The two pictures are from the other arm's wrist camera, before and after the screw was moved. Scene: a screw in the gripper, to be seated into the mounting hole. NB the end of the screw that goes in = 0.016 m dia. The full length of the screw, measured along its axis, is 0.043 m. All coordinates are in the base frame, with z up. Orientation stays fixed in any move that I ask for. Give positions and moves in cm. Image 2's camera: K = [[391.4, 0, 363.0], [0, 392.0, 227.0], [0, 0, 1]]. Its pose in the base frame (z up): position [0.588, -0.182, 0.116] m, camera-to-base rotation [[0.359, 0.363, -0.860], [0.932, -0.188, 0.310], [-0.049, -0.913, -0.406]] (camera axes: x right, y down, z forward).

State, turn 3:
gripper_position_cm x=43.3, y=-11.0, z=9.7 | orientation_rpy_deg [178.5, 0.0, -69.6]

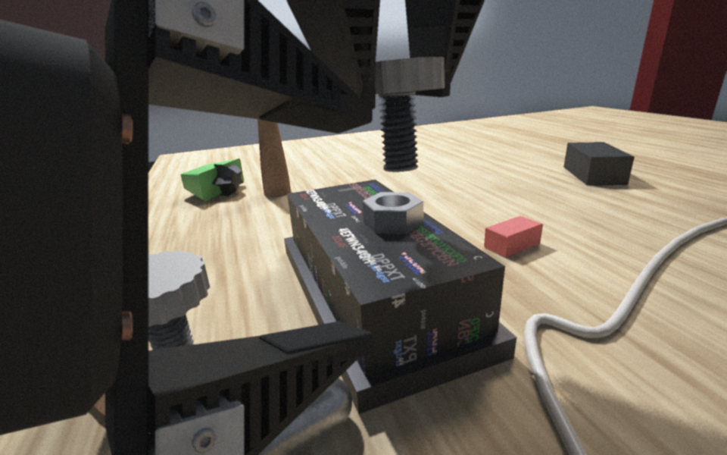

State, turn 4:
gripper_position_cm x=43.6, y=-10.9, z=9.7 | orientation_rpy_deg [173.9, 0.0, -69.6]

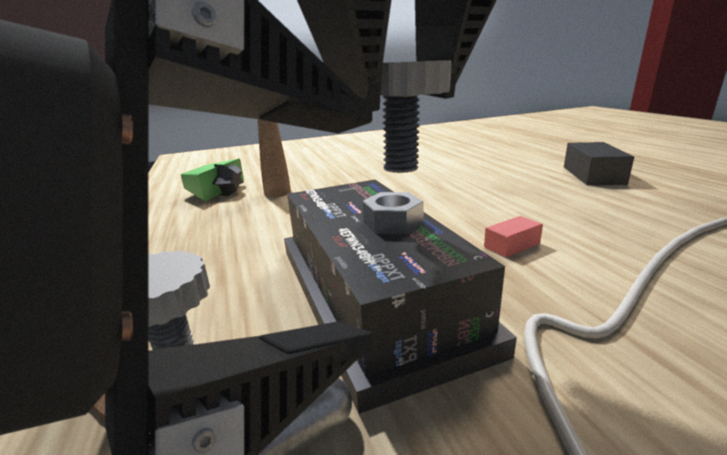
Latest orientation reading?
[173.9, 0.0, -69.6]
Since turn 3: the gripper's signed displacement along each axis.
x=0.3, y=0.1, z=0.0
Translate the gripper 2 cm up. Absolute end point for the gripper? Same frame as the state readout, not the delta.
x=43.6, y=-10.9, z=11.7
